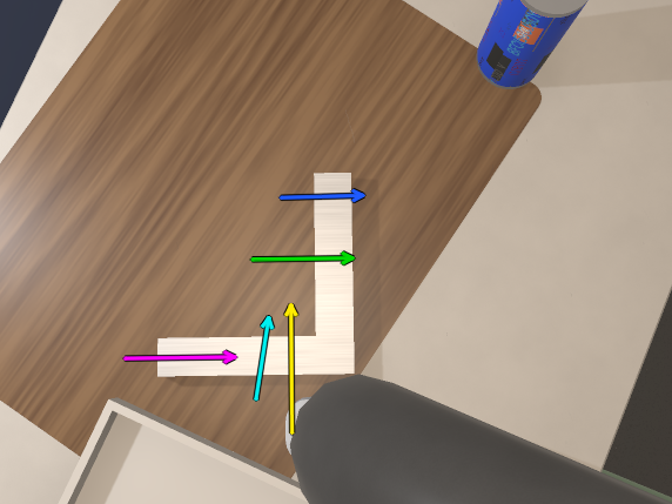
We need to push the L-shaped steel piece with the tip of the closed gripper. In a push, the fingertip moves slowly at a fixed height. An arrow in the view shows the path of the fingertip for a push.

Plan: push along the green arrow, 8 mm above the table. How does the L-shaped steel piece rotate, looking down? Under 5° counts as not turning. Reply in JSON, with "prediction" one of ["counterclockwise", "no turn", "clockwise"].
{"prediction": "clockwise"}
